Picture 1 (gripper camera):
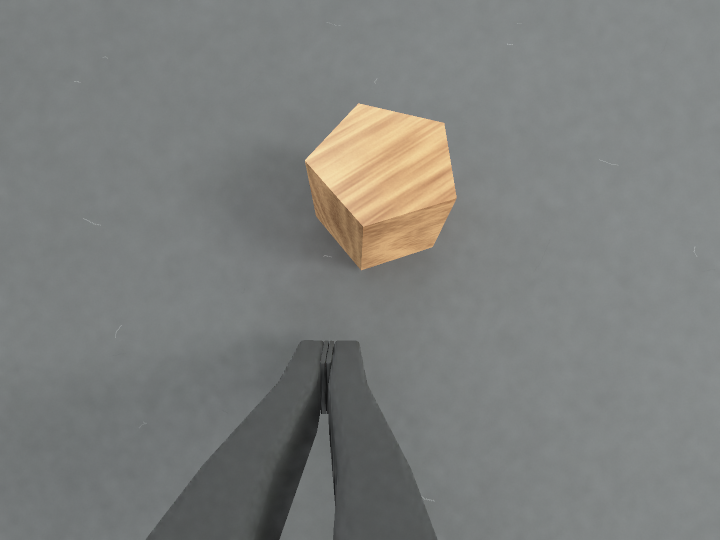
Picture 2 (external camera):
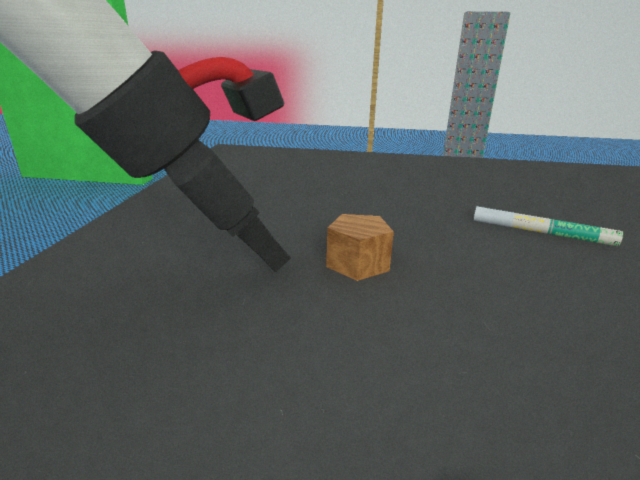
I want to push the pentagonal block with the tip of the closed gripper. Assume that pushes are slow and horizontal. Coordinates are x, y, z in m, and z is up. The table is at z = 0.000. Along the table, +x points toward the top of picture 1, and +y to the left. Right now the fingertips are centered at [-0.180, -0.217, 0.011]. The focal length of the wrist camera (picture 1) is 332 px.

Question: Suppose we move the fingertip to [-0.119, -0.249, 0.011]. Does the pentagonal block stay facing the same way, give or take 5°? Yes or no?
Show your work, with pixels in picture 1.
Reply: The push goes from [329, 363] to [408, 218].
In picture 1, it goes mostly up.
The center of mass is at [381, 190]. Projected to the push's height, it's at [380, 201].
The push's line passes right of the center of mass.
Pushing up, right of the center of mass, turns it counterclockwise.
Answer: No

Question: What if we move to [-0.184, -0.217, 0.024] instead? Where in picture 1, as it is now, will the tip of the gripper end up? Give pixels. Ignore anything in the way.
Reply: [326, 370]

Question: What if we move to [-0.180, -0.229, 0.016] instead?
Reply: [364, 362]

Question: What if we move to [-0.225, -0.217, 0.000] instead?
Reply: [327, 502]

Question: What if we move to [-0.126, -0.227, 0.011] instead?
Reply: [357, 230]
